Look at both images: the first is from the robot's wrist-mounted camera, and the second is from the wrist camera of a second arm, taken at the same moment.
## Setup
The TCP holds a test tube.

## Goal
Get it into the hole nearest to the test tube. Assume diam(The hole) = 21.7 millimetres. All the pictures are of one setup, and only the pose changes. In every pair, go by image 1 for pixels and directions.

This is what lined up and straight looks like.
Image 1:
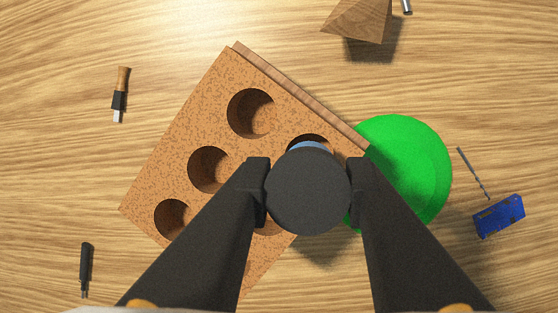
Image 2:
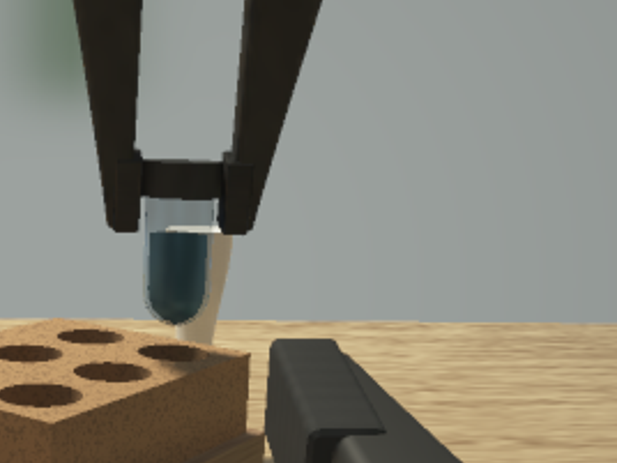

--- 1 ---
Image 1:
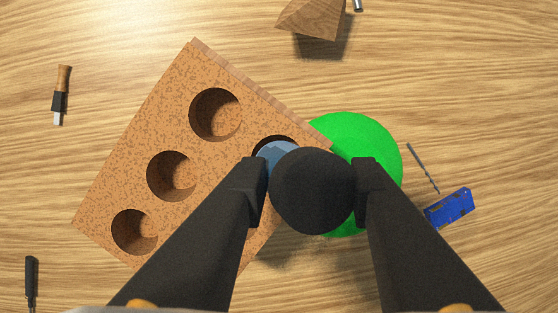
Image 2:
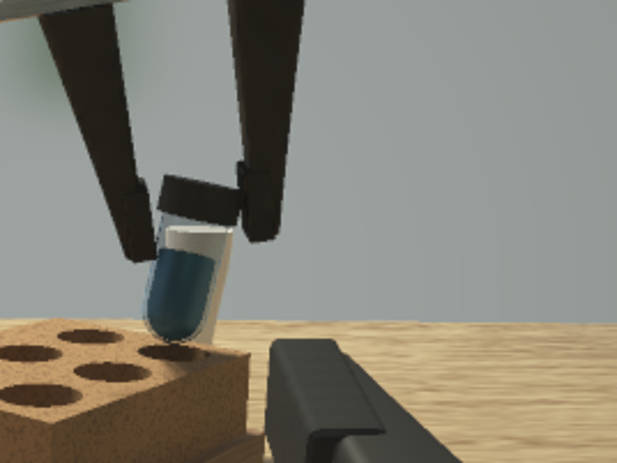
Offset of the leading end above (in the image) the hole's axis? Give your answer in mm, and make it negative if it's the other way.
0.2

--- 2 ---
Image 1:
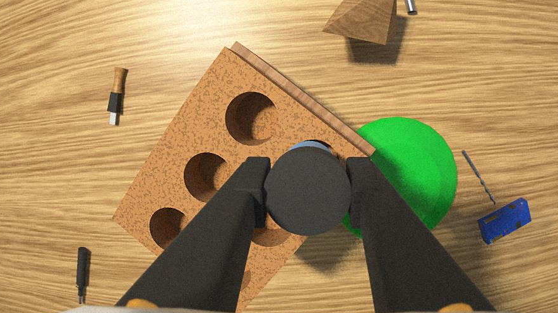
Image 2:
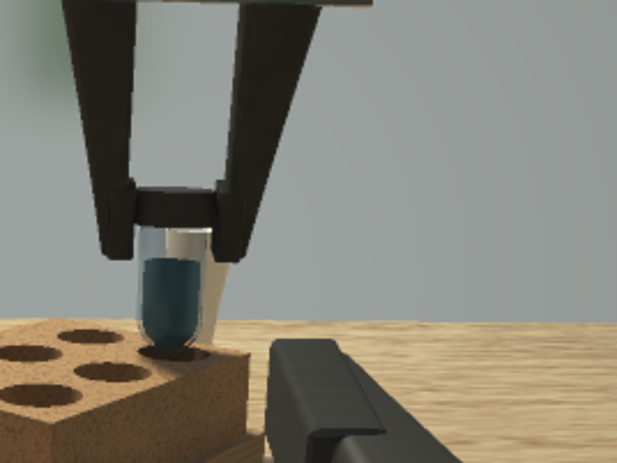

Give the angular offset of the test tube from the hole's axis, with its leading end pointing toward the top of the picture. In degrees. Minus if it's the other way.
0

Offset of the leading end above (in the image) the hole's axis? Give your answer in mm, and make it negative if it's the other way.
1.6

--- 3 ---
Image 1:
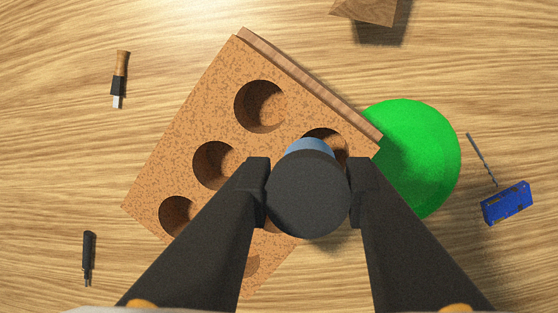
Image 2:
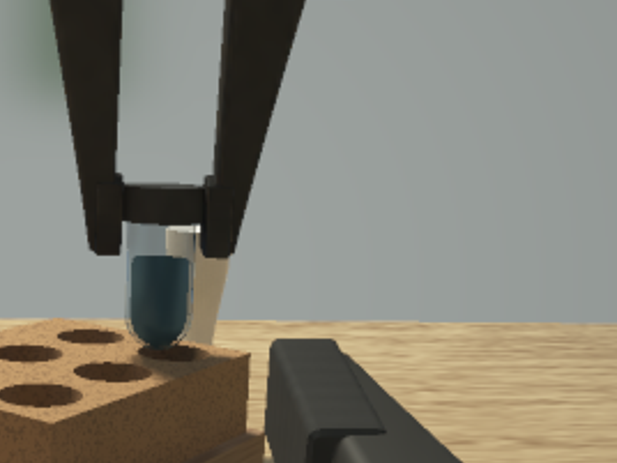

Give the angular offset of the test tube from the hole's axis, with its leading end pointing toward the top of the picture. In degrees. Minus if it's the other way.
0

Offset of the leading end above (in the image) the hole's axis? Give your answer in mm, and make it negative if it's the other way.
-1.0

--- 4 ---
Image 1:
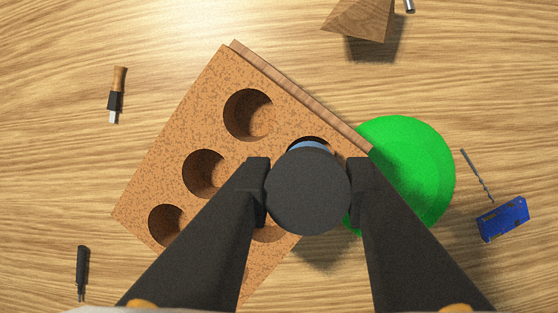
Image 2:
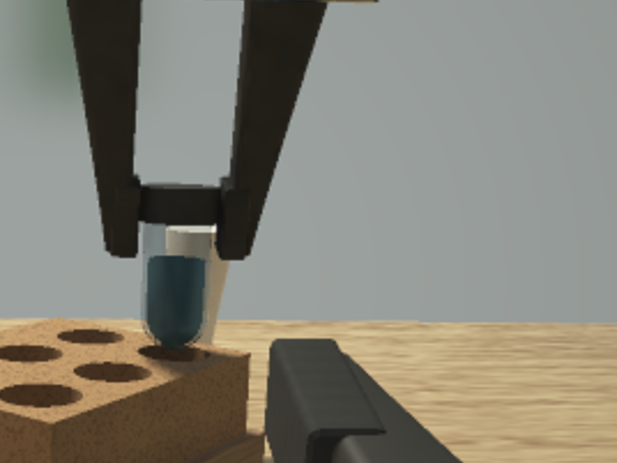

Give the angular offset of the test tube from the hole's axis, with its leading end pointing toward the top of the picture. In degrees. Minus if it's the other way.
0

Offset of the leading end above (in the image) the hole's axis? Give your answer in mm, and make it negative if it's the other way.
0.3

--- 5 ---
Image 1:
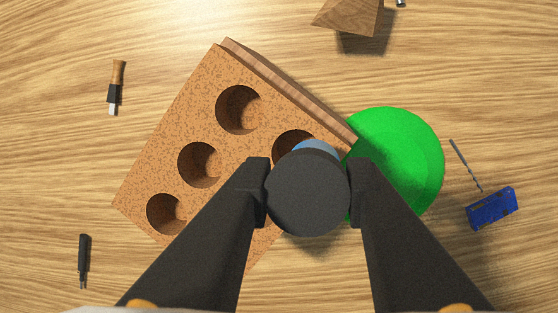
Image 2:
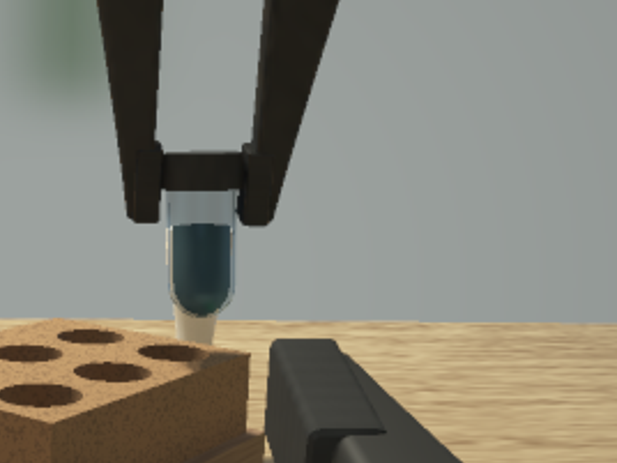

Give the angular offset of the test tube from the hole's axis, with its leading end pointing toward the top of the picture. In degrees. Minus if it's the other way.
0

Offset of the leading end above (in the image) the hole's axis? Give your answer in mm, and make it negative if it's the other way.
-0.1
